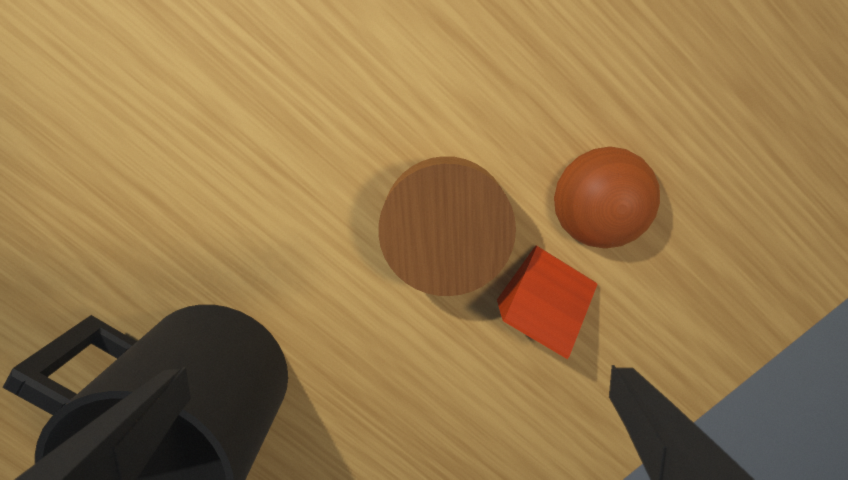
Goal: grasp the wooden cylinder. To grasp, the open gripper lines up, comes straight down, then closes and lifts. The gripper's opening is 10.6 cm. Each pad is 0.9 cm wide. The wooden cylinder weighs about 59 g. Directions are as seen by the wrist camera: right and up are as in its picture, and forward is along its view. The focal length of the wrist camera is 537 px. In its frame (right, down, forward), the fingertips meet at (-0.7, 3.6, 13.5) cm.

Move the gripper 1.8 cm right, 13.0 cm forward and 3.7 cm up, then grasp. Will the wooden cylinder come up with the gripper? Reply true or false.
false

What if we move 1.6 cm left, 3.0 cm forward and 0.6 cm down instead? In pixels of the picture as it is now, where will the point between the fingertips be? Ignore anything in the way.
(351, 374)

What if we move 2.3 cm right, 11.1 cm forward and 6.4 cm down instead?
(460, 456)

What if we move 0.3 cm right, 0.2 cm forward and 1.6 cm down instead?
(410, 443)

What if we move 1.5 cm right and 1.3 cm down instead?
(455, 433)
